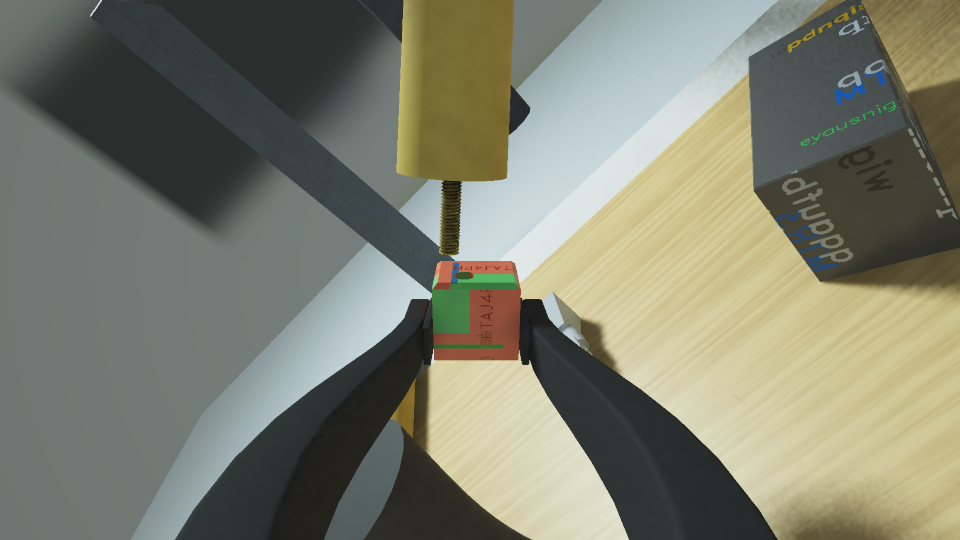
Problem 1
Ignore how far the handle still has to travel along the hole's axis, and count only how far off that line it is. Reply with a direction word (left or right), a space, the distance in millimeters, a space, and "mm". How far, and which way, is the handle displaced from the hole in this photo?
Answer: left 5 mm
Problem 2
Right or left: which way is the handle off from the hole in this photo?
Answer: It's off to the left.
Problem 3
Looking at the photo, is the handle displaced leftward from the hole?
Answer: Yes
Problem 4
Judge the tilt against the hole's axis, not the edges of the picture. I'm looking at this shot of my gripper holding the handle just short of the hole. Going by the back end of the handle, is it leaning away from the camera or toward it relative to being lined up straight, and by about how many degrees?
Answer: Away from the camera, 3°
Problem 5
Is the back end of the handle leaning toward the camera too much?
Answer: No
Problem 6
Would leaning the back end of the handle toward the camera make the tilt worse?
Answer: No
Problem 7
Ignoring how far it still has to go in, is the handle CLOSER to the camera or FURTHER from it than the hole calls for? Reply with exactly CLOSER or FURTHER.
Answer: CLOSER
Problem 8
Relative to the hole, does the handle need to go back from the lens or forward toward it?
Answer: Back from the lens, 6 mm.
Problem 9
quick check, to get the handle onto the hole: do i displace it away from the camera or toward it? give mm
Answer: away from the camera, 6 mm
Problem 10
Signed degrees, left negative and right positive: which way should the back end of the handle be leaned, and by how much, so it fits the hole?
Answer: -3°
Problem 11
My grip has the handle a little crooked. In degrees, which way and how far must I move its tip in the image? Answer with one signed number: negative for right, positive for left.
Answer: -3°
